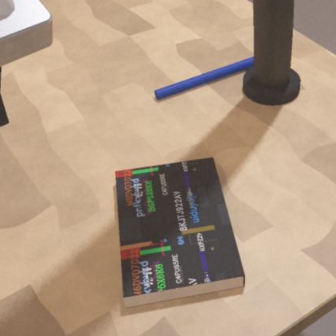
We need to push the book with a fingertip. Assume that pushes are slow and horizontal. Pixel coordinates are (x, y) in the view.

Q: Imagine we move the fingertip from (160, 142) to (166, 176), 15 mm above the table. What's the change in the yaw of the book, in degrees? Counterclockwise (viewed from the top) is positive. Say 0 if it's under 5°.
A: 0
